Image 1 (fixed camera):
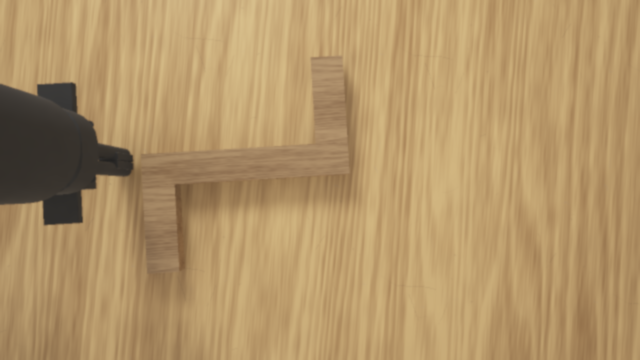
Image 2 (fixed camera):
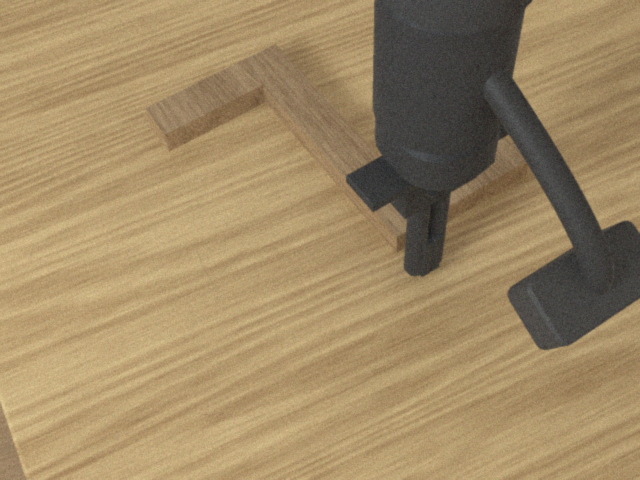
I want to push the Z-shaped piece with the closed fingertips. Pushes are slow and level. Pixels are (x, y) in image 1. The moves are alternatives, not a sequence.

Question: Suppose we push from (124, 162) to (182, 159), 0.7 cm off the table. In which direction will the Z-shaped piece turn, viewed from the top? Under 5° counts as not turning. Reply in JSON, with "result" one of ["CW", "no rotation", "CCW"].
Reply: {"result": "no rotation"}

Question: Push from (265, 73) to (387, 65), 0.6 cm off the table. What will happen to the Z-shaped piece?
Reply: It slides, and turns clockwise by about 25° (seen from above).

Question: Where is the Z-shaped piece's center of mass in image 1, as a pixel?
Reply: (246, 164)
